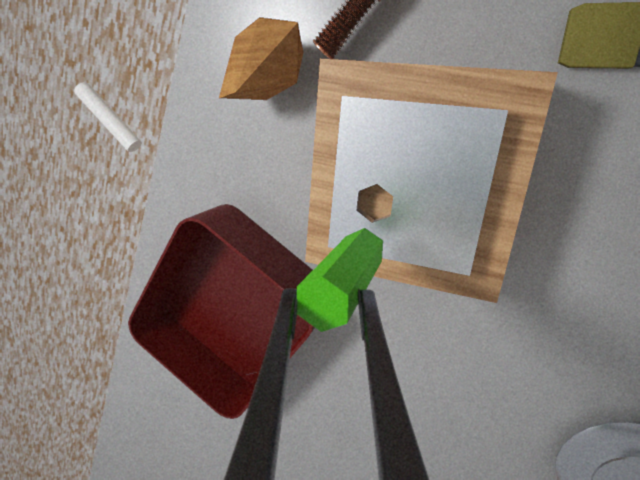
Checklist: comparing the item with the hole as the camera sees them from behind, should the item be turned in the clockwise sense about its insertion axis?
Yes
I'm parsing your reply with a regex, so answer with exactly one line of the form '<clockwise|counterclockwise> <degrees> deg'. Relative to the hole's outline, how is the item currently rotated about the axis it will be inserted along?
counterclockwise 4 deg
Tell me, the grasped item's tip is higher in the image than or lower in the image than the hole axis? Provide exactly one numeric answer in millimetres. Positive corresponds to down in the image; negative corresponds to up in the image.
18
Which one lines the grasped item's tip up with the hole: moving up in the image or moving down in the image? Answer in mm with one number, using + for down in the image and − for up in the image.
-18
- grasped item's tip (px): (363, 248)
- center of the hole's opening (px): (374, 203)
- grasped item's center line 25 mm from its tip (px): (352, 264)
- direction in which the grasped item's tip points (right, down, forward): [0.33, -0.30, 0.90]
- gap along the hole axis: 33 mm
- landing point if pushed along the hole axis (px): (375, 232)
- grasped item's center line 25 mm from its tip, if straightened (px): (352, 264)
